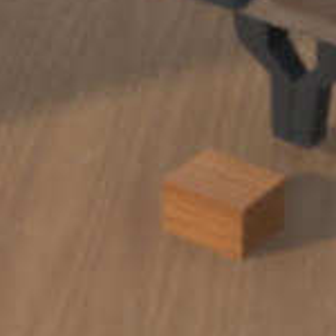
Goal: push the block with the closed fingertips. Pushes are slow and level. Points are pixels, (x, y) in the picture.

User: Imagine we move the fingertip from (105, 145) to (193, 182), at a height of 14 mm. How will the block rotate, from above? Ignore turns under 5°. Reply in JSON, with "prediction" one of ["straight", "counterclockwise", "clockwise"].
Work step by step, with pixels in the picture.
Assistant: In the picture, it goes mostly right.
The center of mass is at (224, 203). Projected to the push's height, it's at (224, 195).
The push's line passes through the center of mass.
Pushing right, through the center of mass, slides it with almost no turn.
Answer: {"prediction": "straight"}
